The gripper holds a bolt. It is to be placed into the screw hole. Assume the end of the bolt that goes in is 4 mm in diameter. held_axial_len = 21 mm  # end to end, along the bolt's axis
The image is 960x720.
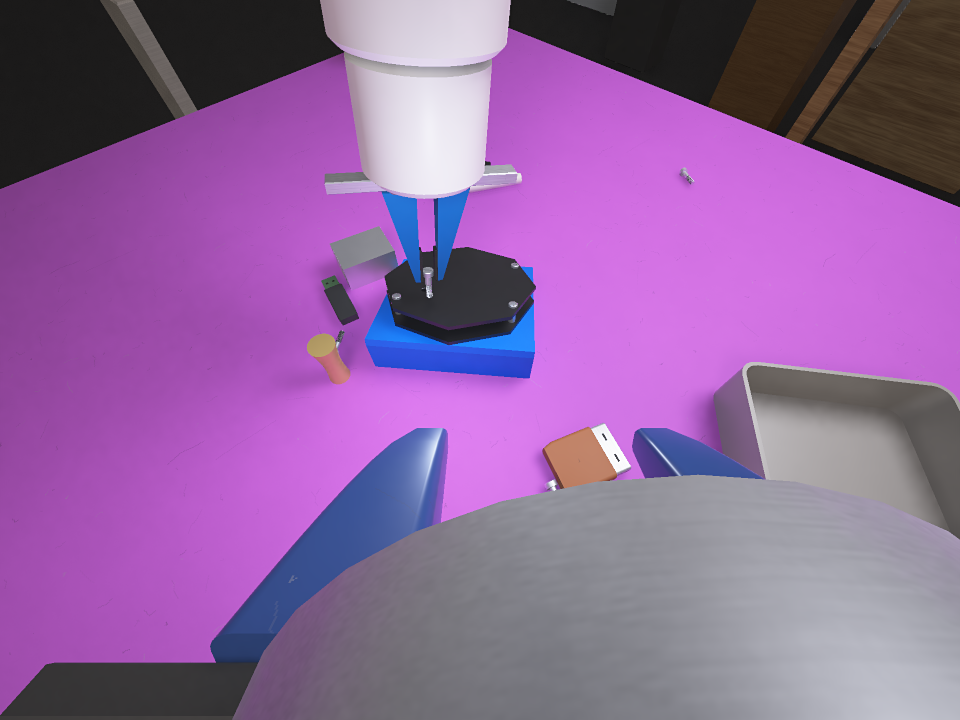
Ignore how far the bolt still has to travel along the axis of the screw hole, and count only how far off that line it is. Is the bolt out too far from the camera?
No

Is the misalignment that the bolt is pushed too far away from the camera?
No

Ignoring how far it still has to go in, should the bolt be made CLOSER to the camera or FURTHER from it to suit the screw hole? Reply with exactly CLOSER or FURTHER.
FURTHER

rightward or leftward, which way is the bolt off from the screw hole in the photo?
rightward

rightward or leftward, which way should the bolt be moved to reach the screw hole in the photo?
leftward

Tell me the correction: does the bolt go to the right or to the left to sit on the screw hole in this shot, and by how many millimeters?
To the left, 3.2 millimeters
